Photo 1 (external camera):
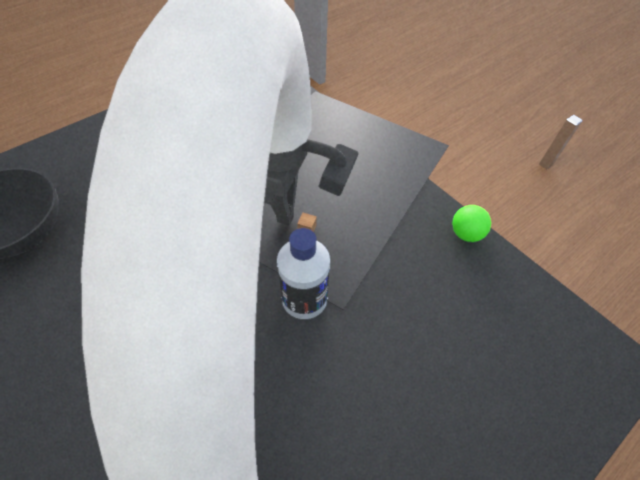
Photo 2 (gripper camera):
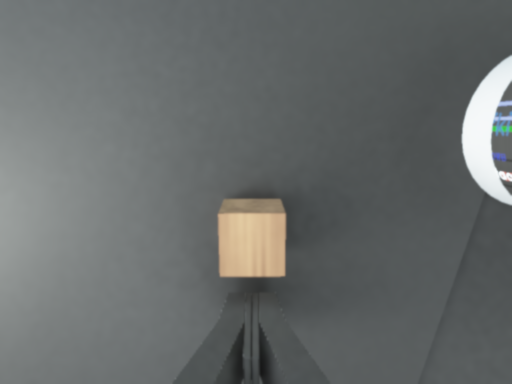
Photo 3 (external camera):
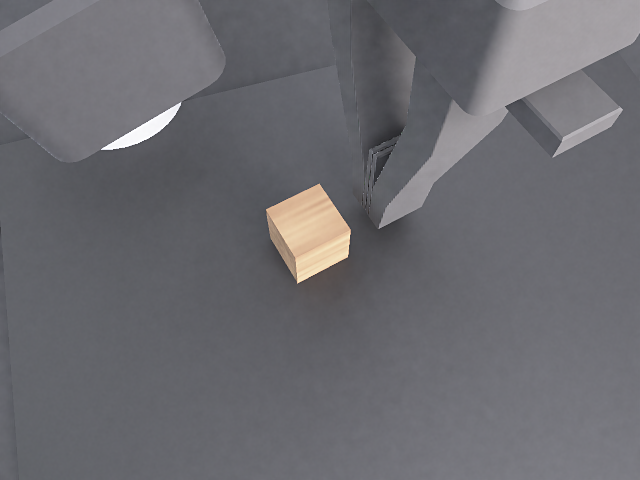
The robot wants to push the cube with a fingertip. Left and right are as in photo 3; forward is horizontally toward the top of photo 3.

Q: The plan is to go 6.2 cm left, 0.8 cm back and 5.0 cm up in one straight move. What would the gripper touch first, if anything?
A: The cube
